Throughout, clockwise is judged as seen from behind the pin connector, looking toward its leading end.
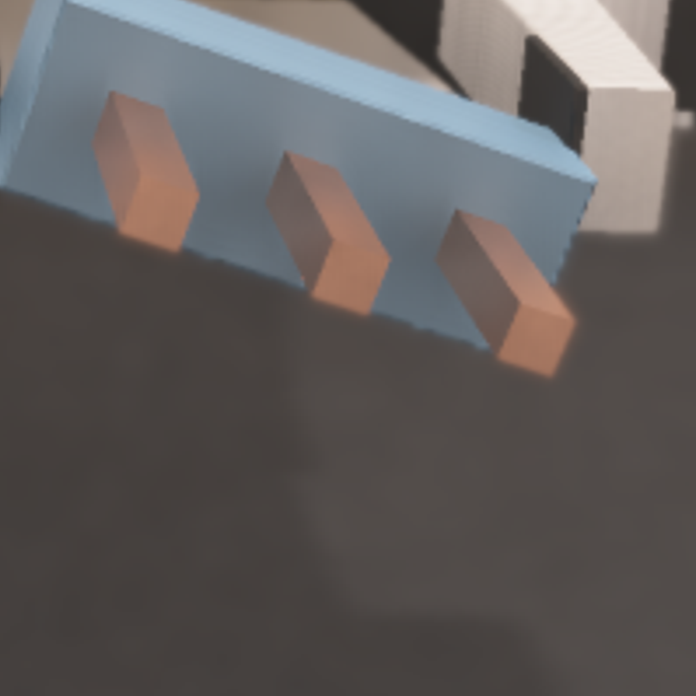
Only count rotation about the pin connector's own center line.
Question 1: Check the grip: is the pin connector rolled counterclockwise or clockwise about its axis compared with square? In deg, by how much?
17 degrees counterclockwise
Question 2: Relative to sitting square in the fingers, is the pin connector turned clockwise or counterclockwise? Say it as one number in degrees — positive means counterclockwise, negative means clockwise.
17
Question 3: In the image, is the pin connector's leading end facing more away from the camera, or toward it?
toward
